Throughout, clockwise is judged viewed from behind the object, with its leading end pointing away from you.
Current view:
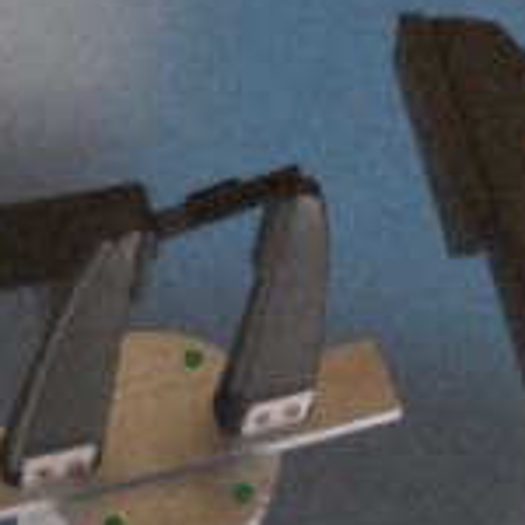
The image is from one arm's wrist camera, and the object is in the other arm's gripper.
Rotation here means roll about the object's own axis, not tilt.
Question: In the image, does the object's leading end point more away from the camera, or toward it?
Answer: toward
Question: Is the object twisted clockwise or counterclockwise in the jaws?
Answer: clockwise
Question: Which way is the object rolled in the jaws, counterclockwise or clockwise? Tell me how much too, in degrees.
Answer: clockwise, 7 deg
